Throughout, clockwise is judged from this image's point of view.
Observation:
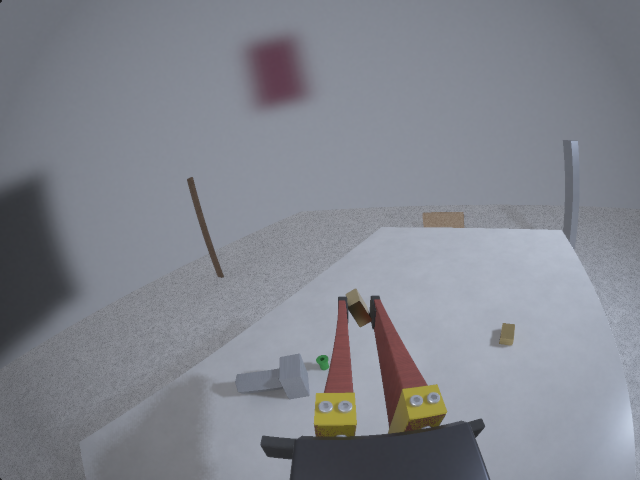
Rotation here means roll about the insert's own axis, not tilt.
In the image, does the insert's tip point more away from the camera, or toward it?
away

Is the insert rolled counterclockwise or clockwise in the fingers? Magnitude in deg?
counterclockwise, 30°

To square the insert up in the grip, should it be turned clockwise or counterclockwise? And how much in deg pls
clockwise, 30°
